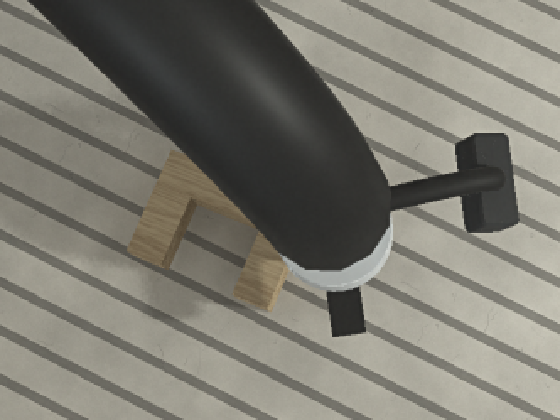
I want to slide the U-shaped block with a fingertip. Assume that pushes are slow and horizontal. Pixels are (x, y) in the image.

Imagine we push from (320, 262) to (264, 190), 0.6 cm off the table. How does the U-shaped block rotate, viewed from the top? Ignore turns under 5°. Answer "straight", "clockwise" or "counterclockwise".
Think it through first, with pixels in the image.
In the image, it goes mostly up.
The center of mass is at (225, 222).
The push's line passes right of the center of mass.
Pushing up, right of the center of mass, turns it counterclockwise.
Answer: counterclockwise
